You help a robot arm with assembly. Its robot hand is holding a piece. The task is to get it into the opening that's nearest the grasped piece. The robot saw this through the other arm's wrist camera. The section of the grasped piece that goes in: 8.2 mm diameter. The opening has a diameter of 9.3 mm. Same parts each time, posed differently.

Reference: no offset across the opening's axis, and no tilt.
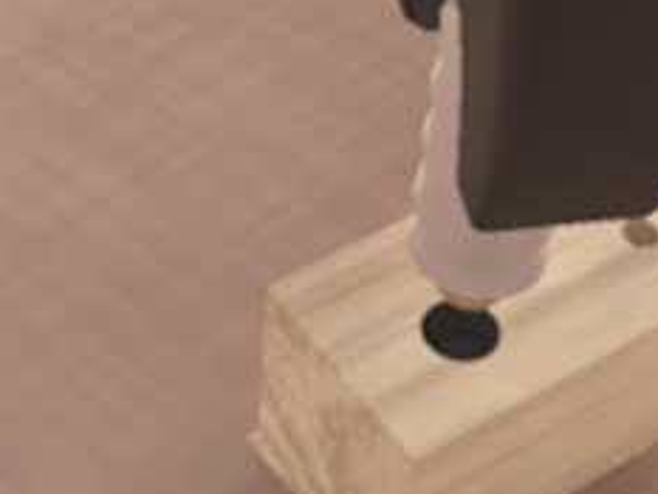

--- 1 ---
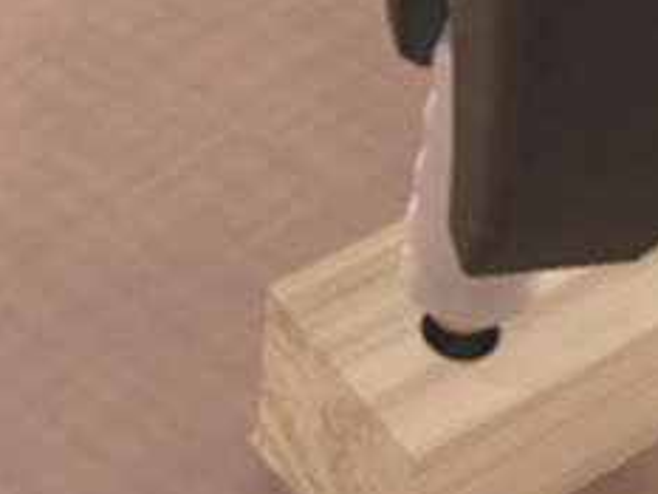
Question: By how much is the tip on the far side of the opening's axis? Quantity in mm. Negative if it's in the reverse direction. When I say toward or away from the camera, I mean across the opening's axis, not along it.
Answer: 0

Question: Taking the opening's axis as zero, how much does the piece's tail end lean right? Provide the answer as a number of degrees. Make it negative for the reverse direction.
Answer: 0.7

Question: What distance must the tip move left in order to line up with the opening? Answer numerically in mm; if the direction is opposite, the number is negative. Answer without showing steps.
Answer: 0

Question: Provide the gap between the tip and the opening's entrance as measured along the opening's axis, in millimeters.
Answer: 5 mm

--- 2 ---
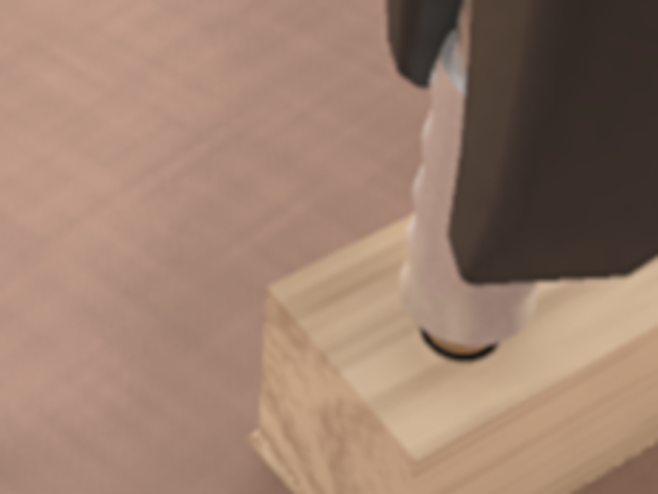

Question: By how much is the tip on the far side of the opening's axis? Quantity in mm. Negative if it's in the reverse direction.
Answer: 0

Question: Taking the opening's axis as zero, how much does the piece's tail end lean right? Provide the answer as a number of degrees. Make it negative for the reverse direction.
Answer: 0.2

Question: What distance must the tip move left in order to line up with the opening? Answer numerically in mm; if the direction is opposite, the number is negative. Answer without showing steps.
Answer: 0

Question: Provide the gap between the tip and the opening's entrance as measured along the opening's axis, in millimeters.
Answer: 0 mm

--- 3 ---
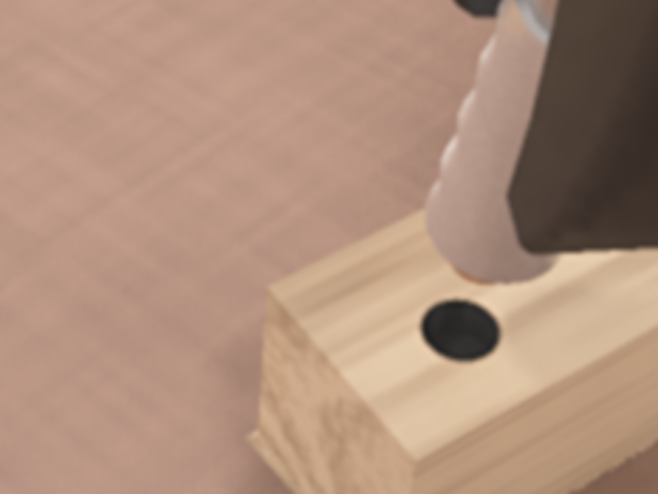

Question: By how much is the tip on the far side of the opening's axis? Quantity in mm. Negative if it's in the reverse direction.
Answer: 1

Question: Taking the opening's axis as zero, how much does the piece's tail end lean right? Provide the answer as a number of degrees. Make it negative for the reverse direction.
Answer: 7.2

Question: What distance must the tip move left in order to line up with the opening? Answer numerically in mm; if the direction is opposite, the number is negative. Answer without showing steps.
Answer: 1

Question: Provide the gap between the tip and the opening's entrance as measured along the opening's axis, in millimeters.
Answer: 12 mm
